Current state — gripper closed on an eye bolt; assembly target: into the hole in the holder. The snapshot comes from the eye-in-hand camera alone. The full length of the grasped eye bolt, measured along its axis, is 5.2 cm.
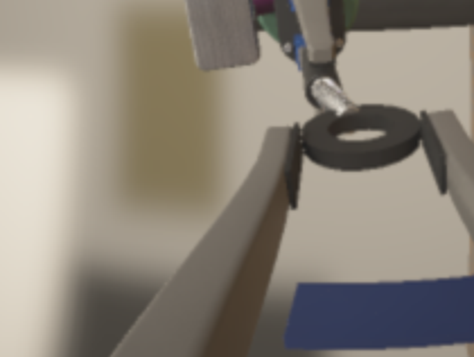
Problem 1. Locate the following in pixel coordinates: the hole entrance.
(323, 92)
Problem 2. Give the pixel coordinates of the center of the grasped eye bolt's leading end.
(324, 89)
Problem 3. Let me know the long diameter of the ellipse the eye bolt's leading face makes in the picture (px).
25
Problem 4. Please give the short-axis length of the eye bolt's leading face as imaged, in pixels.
23
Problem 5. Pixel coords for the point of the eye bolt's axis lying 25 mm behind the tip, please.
(346, 117)
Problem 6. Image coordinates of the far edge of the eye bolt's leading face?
(326, 100)
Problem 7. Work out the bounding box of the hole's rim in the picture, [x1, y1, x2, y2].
[310, 79, 337, 104]
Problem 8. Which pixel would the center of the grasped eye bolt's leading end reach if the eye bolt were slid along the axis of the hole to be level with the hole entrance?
(322, 78)
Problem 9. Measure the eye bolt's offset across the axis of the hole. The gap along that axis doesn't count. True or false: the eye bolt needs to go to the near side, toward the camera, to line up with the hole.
False
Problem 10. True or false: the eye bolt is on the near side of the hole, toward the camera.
True
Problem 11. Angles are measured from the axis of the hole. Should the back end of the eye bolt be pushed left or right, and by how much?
Left, 10°
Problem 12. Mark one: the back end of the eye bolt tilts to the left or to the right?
right
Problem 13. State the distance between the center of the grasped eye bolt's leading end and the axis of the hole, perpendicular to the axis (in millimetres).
4.9
